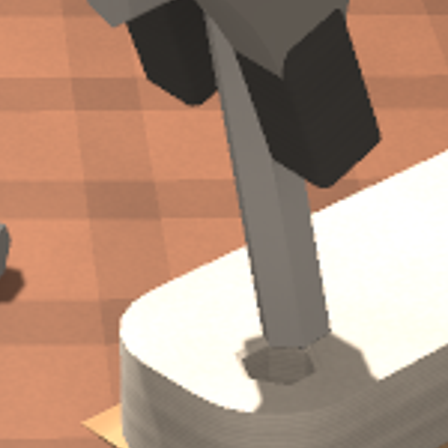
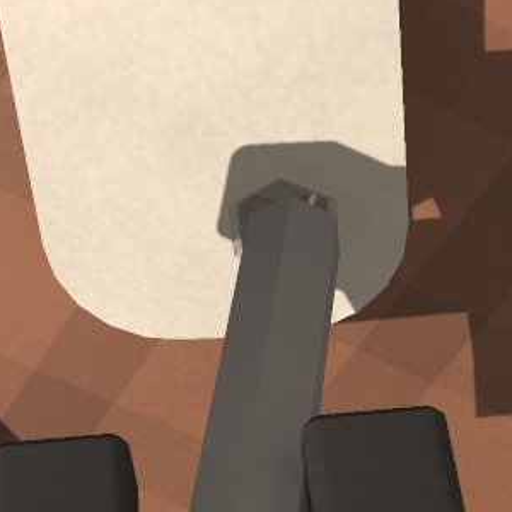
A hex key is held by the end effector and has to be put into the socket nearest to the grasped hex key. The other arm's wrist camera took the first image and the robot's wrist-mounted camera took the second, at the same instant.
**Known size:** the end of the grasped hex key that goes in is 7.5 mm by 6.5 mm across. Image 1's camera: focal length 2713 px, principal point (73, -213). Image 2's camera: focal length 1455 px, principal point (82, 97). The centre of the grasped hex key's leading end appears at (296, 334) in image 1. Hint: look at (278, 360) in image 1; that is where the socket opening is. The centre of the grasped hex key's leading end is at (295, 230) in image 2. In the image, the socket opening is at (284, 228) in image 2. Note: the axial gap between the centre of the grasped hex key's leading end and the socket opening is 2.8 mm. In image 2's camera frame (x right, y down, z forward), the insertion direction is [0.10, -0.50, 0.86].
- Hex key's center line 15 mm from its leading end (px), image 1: (273, 203)
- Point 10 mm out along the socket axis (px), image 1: (278, 275)
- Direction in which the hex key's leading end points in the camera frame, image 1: [0.18, 0.94, 0.29]
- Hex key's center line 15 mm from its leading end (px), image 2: (271, 374)
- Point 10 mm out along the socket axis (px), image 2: (287, 308)
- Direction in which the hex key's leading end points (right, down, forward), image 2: [0.22, -0.58, 0.79]
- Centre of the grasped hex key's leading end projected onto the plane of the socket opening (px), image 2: (294, 209)
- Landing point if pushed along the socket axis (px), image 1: (296, 358)
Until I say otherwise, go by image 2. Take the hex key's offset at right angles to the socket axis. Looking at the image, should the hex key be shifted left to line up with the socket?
Yes
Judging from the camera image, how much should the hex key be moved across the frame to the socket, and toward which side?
0.8 mm toward the left
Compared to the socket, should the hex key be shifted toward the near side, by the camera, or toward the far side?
Toward the far side, 1.8 mm.
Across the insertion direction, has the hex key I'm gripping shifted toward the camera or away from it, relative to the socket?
It has shifted toward the camera.
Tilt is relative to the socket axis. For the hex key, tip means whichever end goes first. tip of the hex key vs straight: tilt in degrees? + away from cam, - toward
-5°
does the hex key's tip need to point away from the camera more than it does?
yes
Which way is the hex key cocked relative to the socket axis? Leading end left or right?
Right
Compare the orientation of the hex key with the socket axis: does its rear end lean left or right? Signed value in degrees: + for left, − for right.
8
